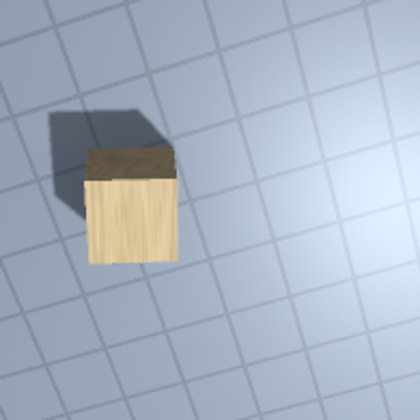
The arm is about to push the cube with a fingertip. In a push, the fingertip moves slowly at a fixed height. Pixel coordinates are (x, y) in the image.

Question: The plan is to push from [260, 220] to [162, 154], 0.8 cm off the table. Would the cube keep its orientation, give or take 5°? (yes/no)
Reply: no
